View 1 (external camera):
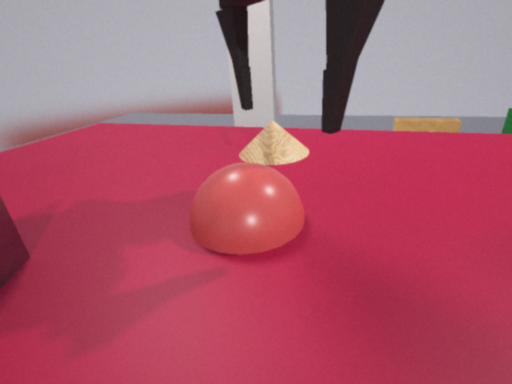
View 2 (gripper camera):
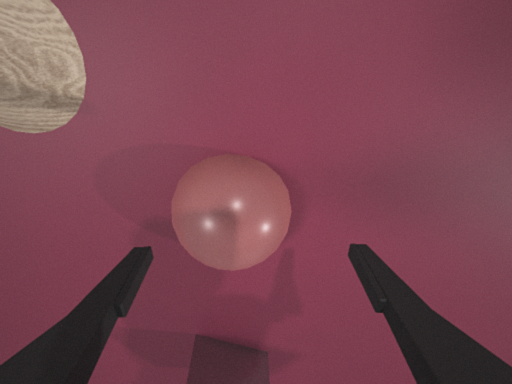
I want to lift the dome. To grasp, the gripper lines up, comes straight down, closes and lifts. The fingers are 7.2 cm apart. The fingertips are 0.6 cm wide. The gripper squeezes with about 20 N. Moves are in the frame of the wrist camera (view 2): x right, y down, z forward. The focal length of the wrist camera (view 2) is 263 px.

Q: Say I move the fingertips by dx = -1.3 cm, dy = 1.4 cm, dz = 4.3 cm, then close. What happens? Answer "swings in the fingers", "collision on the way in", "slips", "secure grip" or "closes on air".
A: slips
